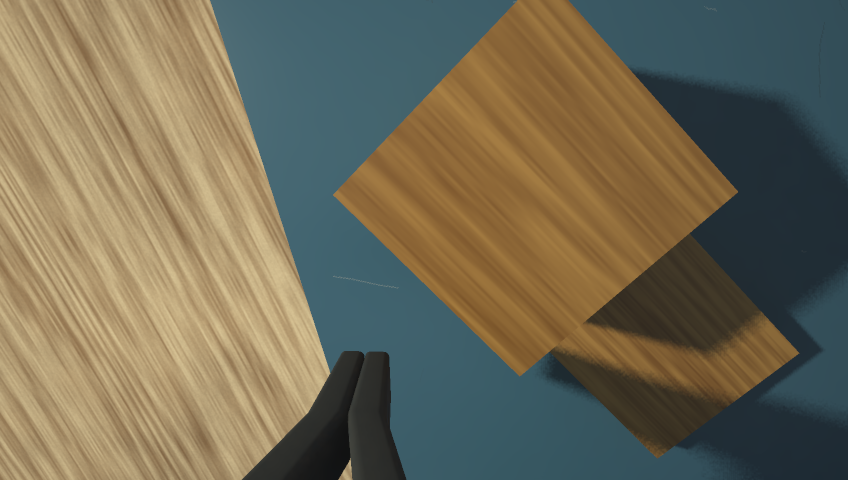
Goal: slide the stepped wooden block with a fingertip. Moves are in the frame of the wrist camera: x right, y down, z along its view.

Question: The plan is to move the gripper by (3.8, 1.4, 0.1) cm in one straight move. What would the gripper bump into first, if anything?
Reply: Nothing

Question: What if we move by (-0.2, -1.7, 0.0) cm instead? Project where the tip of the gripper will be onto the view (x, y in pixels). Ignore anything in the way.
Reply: (357, 305)

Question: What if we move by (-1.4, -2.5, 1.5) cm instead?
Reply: (320, 266)

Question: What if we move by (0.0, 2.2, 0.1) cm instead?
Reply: (366, 468)

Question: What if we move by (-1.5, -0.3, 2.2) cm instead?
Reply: (324, 342)
